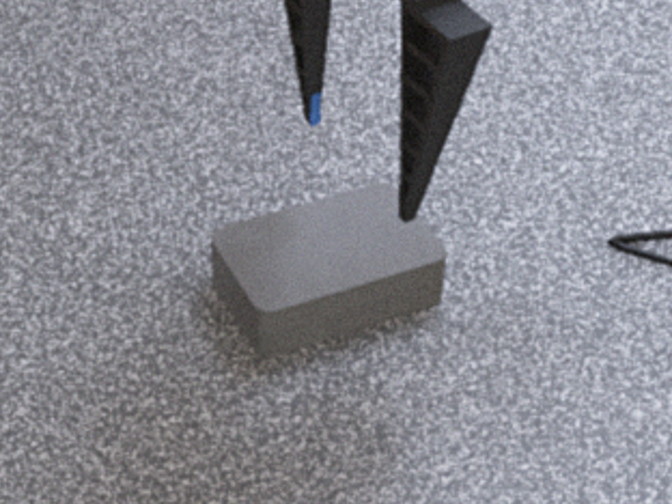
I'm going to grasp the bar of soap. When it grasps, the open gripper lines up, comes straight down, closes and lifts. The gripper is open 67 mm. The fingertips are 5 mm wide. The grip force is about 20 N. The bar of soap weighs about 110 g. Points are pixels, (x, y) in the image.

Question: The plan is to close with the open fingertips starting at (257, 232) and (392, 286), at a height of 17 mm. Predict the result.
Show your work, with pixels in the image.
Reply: Way in: a finger hits the bar of soap at (391, 273).
Answer: A finger hits the bar of soap on the way in.
